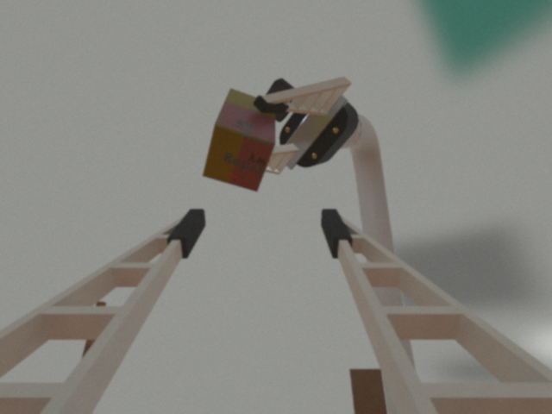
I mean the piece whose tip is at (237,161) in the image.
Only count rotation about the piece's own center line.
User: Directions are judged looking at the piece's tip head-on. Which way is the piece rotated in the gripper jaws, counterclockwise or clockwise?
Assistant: Counterclockwise
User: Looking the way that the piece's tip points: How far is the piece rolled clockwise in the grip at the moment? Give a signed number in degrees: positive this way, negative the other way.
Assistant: 14
